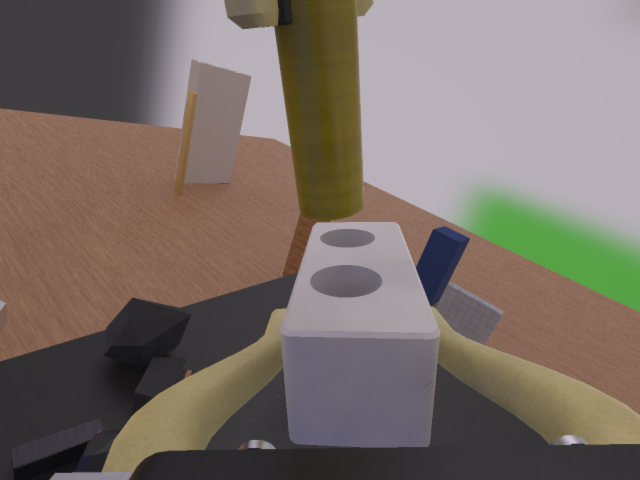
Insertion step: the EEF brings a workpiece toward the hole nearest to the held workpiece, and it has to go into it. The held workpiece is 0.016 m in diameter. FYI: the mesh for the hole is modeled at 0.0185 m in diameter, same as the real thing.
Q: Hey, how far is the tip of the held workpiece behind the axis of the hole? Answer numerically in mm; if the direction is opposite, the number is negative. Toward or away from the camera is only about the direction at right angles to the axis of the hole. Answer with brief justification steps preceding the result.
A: Tip at x=331, y=205, hole at x=345, y=279
Gap along the axis ≈ 19.2 mm
Pushed straight in, it lands at x=333, y=275
Its miss has a component of 4.1 px away from the viewer
Scale that way ≈ 1.71 px/mm
Offset = 4.1 / 1.71 = 2.4 mm
So: 2.4
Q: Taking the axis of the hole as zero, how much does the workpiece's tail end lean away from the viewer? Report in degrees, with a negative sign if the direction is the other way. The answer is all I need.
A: -11
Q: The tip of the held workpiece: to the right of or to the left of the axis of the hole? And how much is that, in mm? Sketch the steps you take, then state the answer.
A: Tip at x=331, y=205, hole at x=345, y=279
Gap along the axis ≈ 19.2 mm
Pushed straight in, it lands at x=333, y=275
Its miss has a component of 12.6 px to the left
Scale that way ≈ 3.86 px/mm
Offset = 12.6 / 3.86 = 3.3 mm
So: left, 3.3 mm
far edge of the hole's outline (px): x=345, y=265
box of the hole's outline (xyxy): [309, 265, 382, 297]
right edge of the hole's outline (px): x=382, y=279
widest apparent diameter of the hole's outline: 72 px
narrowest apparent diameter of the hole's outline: 32 px
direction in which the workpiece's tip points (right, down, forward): [0.09, 0.86, 0.51]
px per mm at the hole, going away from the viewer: 1.8
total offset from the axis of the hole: 4.0 mm
